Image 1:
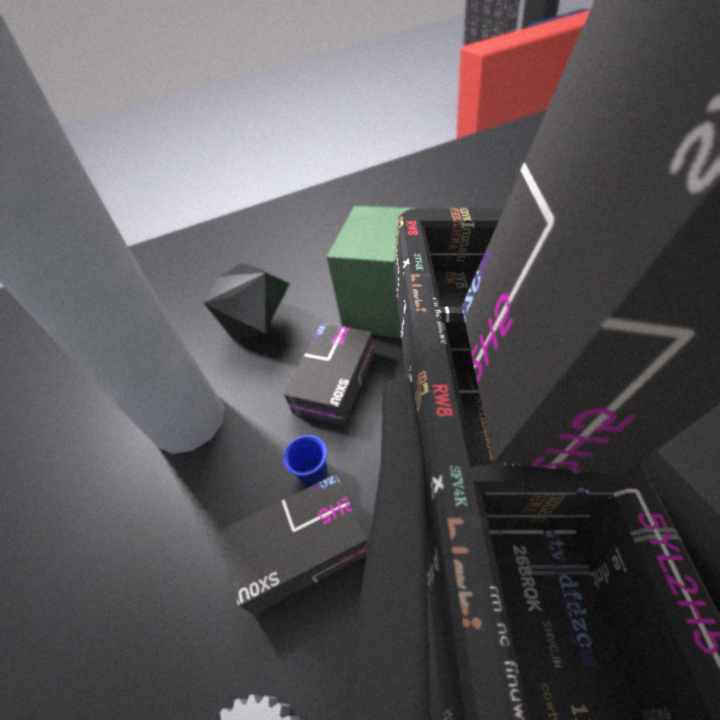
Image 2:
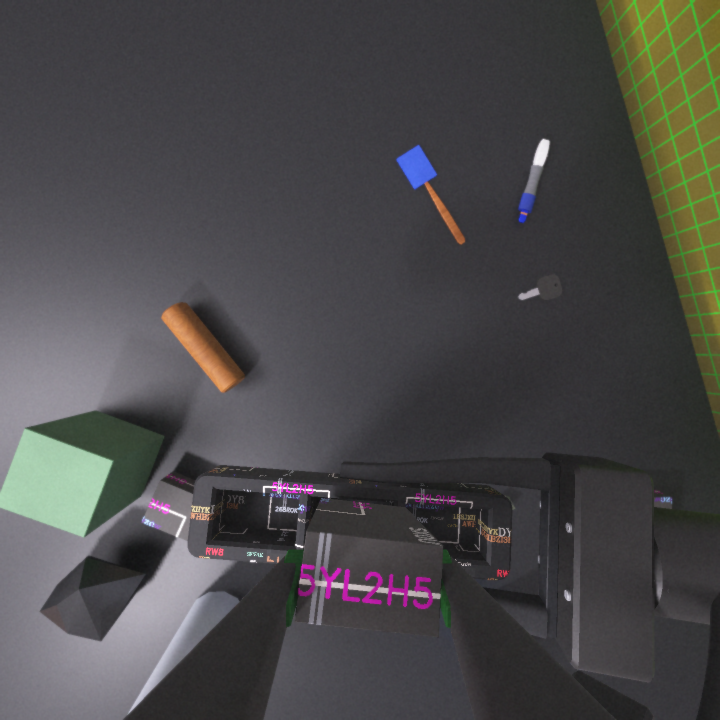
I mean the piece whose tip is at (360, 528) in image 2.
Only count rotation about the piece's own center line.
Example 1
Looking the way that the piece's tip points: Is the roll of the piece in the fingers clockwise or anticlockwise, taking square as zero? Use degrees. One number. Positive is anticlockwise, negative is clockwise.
-6.5
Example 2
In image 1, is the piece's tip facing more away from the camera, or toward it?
Away
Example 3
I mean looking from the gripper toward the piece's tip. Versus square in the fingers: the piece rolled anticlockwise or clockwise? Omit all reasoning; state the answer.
Clockwise
